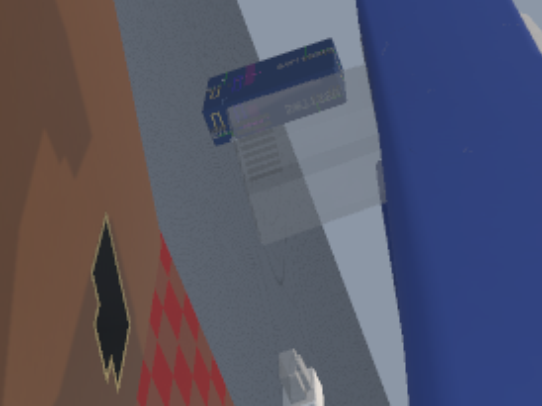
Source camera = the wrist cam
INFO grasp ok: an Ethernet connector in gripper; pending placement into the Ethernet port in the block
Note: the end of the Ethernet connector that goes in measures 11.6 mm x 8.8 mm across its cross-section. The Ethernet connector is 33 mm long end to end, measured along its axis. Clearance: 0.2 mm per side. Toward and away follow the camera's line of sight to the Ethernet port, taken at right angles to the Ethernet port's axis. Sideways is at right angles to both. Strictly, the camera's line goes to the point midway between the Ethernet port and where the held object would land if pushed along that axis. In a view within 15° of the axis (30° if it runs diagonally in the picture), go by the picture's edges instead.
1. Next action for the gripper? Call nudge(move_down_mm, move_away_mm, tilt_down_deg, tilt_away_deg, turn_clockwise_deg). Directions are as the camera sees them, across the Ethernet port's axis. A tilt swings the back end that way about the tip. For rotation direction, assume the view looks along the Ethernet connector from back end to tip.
nudge(8.7, -2.9, 10, -5, 6)
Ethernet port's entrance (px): [111, 300]
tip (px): [242, 176]
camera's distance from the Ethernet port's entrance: 9.8 cm
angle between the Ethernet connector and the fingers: 100°
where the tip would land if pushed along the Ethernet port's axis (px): [114, 196]
